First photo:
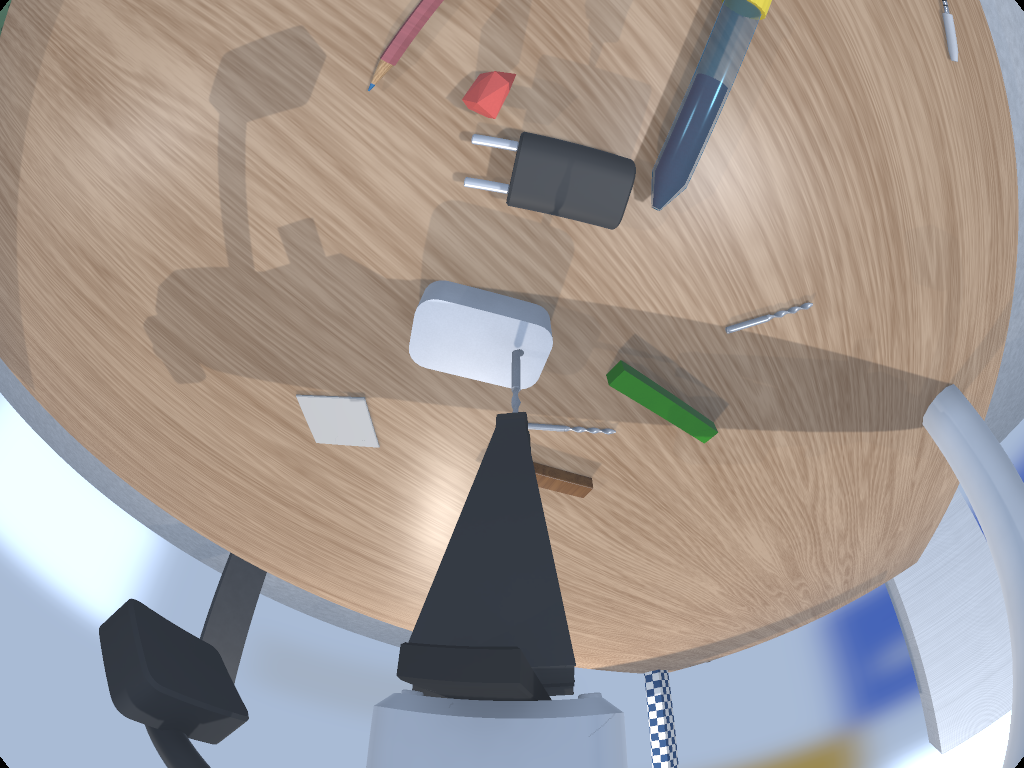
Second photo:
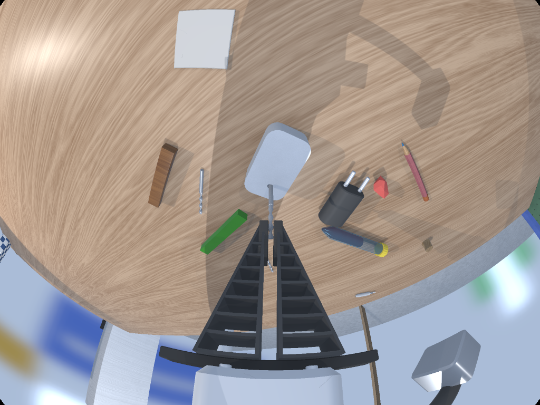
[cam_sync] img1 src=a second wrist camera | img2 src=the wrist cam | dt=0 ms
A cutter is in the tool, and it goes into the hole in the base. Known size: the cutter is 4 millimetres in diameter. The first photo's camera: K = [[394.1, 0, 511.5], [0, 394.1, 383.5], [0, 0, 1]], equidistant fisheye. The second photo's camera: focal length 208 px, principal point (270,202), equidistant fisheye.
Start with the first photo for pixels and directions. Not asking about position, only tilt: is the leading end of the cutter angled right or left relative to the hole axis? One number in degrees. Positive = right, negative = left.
0
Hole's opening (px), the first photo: (519,352)
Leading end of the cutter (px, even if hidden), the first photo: (516,353)
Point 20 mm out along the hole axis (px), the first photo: (519,378)
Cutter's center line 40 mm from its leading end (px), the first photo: (516,409)
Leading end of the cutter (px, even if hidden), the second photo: (270,186)
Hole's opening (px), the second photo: (269,186)
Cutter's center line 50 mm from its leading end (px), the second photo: (271,225)
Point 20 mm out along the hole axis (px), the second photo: (269,199)
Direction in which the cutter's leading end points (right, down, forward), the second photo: [0.00, -0.64, 0.77]
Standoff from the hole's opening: 0.002 m
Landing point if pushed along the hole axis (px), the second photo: (270,184)
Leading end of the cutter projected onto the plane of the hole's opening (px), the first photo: (516,350)
